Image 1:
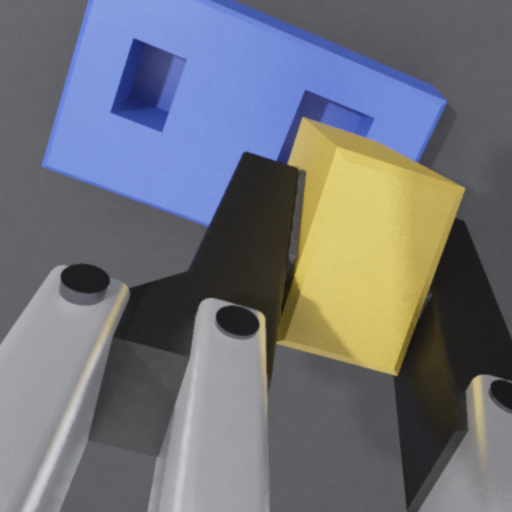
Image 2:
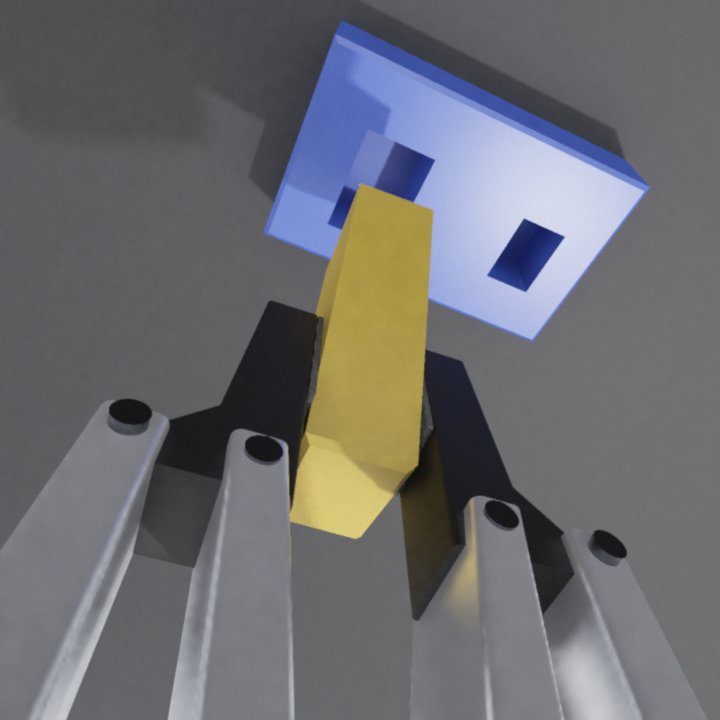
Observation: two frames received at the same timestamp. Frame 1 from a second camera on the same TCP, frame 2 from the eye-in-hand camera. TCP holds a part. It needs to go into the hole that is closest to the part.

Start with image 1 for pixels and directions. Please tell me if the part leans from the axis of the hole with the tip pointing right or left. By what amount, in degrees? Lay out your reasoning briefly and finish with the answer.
Tip at (321, 185)
50 mm back along its center line: (350, 234)
If it were straight, that would be at (328, 289)
The difference has a component of 25.5 px right
At about 6.43 px/mm, that's 25.5 / 6.43 = 4.0 mm
Its tail end leans asin(4.0 / 50) = 5° that way, so its tip points left
Final answer: Left, 5°
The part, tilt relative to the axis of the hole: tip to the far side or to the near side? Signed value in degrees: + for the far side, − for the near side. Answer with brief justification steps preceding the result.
Tip at (321, 185)
50 mm back along its center line: (350, 234)
If it were straight, that would be at (328, 289)
The difference has a component of 50.2 px to the near side
At about 5.81 px/mm, that's 50.2 / 5.81 = 8.6 mm
Its tail end leans asin(8.6 / 50) = 10° that way, so its tip points to the far side
Final answer: 10
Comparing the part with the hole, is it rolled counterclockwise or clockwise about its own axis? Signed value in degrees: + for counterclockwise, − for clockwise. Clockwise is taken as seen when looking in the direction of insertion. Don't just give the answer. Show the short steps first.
Across its tip, its midline runs from (304, 235) to (337, 133)
Matched to the hole, that would run from (301, 234) to (341, 135)
So it's rolled about 4° counterclockwise
Final answer: 4
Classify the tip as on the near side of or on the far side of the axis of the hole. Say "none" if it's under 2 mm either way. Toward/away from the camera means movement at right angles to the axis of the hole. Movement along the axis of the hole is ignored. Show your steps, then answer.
Image 1: tip at (321, 185), hole at (319, 153)
Image 2: tip at (377, 239), hole at (379, 193)
Let g be the gap along the axis, d the offset away from image 1's camera, and s the offset to the right in image 1
s ≈ -0.1 mm
In image 1 it looks 7.1 mm out along the axis: 0.28 g + 0.96 d = 7.1
In image 2 it looks 10.5 mm out along the axis: 0.37 g - 0.93 d + 0.08 s = 10.5
Solving: g = 27.1 mm, d = -0.5 mm
Final answer: none
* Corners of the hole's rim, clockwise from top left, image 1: (305, 89), (374, 118), (332, 213), (264, 188)
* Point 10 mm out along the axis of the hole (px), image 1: (319, 165)
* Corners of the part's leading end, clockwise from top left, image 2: (364, 186), (426, 209), (388, 284), (332, 265)
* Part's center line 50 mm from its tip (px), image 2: (350, 403)
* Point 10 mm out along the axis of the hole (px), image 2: (378, 208)
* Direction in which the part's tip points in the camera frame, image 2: [0.12, -0.73, 0.67]
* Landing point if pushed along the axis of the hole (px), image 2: (379, 195)
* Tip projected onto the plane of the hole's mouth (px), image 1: (318, 151)
